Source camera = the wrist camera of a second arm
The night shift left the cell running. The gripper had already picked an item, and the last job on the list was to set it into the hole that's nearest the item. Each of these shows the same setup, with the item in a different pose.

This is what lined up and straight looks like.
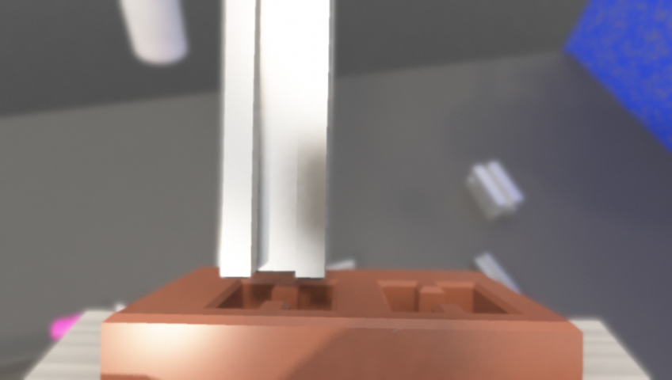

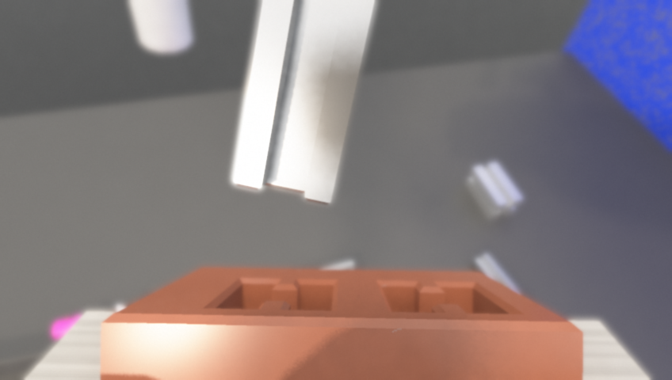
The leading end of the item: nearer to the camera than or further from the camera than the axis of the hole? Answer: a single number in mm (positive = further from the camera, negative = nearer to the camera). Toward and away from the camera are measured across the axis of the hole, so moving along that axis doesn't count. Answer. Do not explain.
1.8
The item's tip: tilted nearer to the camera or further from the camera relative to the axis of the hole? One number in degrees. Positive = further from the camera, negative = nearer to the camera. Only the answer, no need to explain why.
14.2
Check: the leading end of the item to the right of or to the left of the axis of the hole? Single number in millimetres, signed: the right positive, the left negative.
1.3
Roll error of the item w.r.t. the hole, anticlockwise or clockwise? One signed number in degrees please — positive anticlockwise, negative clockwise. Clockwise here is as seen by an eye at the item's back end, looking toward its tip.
0.0
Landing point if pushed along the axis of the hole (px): (288, 289)
